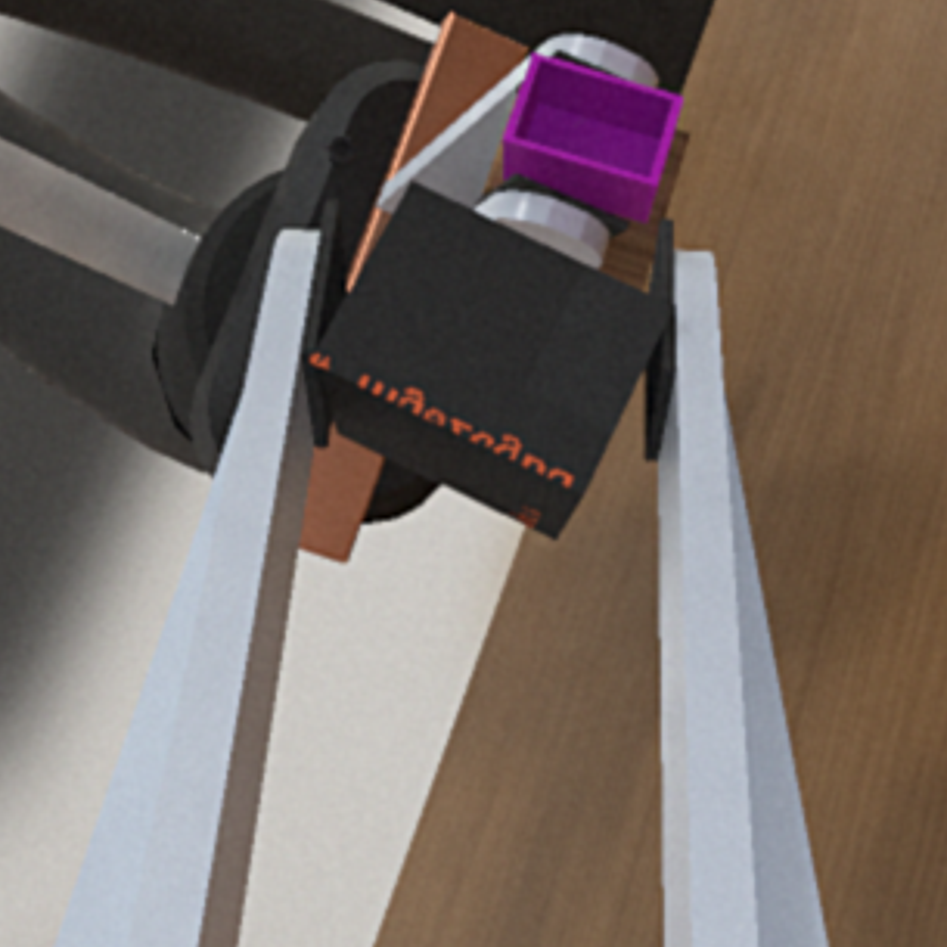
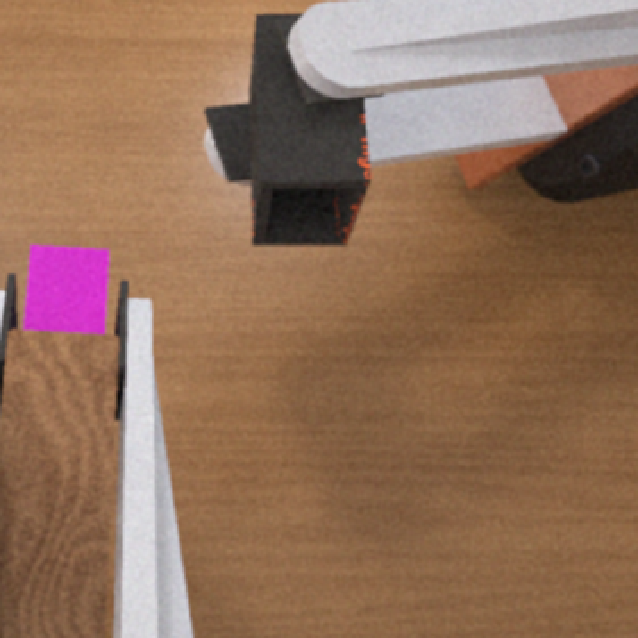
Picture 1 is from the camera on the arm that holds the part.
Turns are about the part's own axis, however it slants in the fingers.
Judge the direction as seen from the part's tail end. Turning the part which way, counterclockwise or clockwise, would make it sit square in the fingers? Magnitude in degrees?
Counterclockwise, 23 degrees
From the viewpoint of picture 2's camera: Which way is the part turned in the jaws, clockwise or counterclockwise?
Counterclockwise
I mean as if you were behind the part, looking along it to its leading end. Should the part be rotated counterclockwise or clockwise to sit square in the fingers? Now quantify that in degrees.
Counterclockwise, 23 degrees
